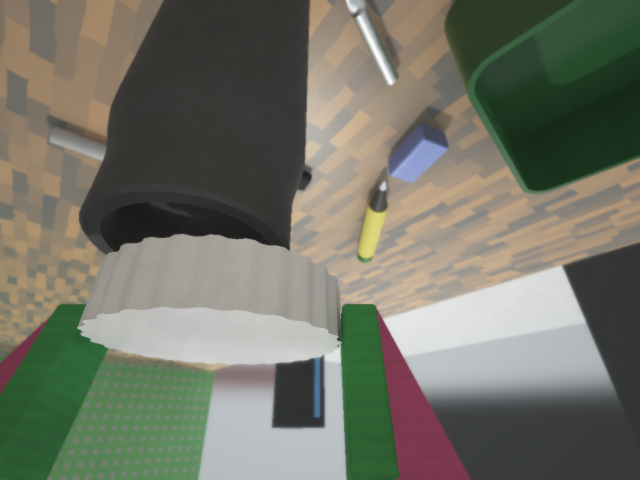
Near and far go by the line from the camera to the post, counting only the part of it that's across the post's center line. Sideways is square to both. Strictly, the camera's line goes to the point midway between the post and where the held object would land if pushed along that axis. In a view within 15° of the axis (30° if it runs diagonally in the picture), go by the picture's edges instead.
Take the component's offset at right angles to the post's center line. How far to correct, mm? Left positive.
10 mm
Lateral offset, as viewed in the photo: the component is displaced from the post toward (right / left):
Right
